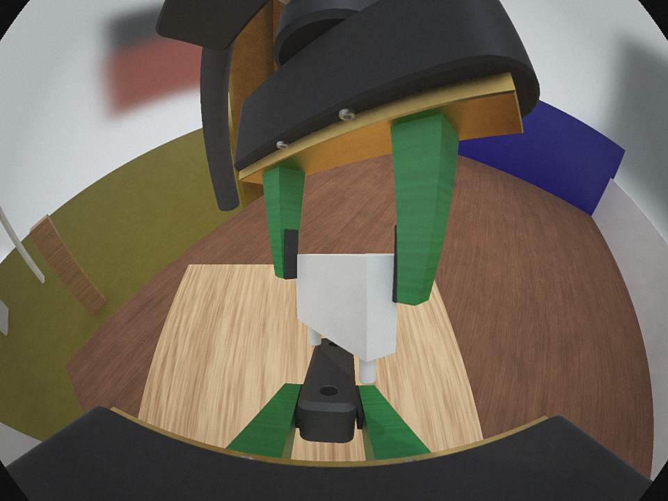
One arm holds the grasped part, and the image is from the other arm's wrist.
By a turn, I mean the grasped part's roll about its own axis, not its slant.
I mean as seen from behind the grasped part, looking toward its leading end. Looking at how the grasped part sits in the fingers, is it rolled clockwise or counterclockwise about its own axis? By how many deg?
16° clockwise
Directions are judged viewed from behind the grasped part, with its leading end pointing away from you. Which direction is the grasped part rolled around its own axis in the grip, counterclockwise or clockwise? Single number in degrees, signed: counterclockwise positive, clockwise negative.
-16
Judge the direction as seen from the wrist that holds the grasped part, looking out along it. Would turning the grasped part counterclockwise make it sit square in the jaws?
yes
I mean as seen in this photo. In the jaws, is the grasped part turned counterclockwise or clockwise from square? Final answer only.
clockwise
